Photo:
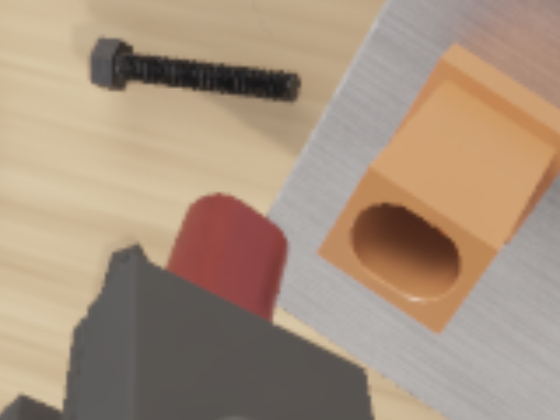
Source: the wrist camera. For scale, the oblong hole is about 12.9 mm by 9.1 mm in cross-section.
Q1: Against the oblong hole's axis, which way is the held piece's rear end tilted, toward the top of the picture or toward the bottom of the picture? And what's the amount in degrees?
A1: down, 7°
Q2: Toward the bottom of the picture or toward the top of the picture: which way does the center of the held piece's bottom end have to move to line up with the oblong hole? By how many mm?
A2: down, 3.1 mm
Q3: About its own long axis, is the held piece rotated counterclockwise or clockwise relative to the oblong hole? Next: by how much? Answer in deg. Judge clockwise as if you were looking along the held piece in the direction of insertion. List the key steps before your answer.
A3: Across its tip, its midline runs from [195, 205] to [277, 263]
Matched to the oblong hole, that would run from [190, 212] to [282, 256]
So it's rolled about 11° clockwise
Final answer: clockwise, 11°
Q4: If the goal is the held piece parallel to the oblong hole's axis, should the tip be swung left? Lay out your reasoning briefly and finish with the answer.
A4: Tip at [237, 235]
10 mm back along its center line: [221, 286]
If it were straight, that would be at [198, 273]
The difference has a component of 21.2 px right
At about 9.25 px/mm, that's 21.2 / 9.25 = 2.3 mm
Its rear end leans asin(2.3 / 10) = 13° that way, so its tip points left
Final answer: no
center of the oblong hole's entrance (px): [404, 252]
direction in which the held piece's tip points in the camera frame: [0.16, -0.59, 0.79]
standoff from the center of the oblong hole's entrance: 9.2 mm
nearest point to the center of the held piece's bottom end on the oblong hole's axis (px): [379, 287]
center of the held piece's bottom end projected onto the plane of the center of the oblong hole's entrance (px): [268, 203]
